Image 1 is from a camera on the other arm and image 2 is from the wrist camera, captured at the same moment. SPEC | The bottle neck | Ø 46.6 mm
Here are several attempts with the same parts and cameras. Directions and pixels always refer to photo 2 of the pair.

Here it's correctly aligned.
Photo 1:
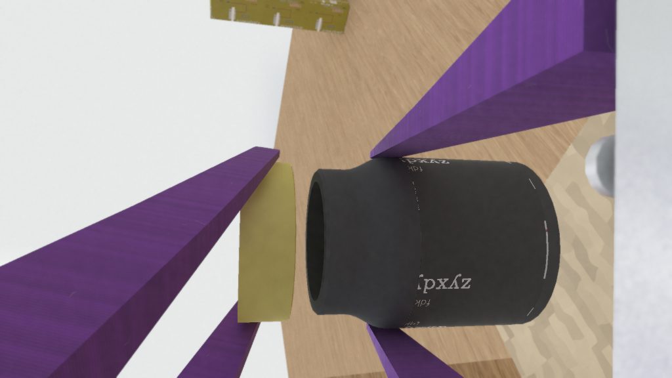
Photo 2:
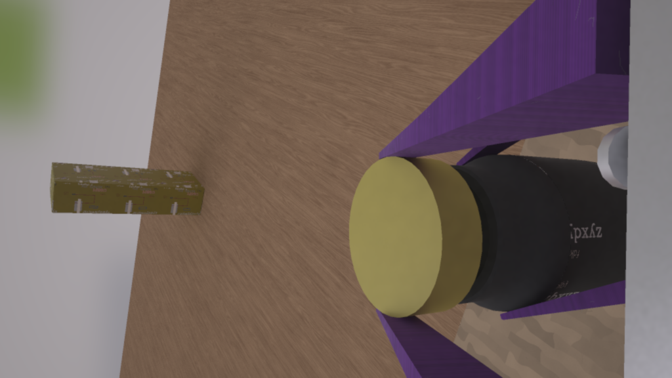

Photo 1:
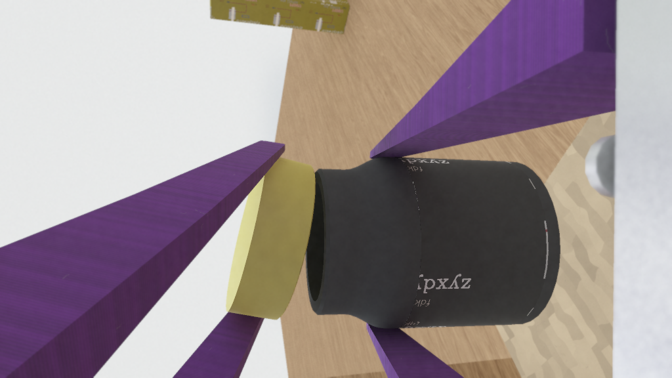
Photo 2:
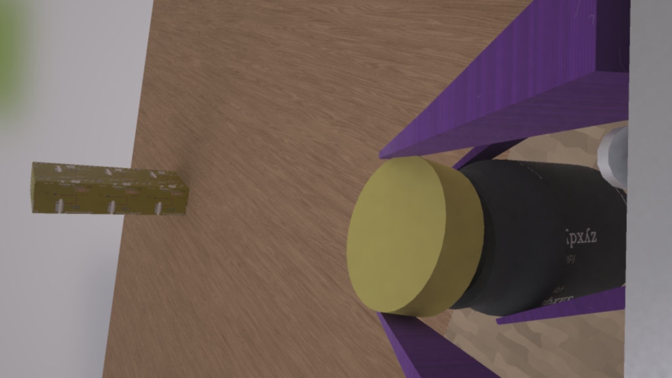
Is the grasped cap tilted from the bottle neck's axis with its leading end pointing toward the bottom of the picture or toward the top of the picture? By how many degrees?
Down, 13 degrees
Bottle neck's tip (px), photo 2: [442, 238]
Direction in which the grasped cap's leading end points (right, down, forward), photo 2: [0.85, 0.24, 0.47]
